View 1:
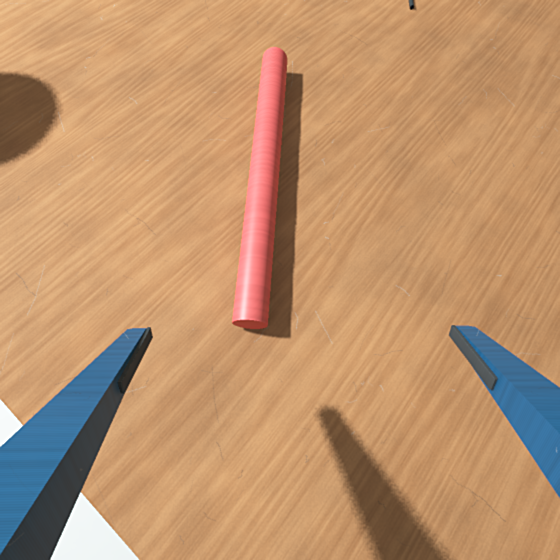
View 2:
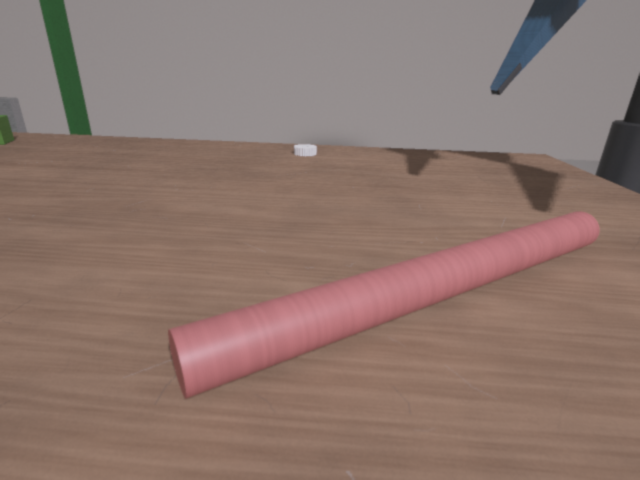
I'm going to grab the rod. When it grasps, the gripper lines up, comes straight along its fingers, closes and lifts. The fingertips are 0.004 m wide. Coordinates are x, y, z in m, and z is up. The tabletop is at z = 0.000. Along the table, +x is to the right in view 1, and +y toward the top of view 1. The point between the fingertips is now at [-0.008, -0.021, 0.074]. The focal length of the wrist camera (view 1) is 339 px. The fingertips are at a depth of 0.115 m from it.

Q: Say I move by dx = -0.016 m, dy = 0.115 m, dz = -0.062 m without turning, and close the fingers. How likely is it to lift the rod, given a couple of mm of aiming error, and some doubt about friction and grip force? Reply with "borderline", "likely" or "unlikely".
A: borderline
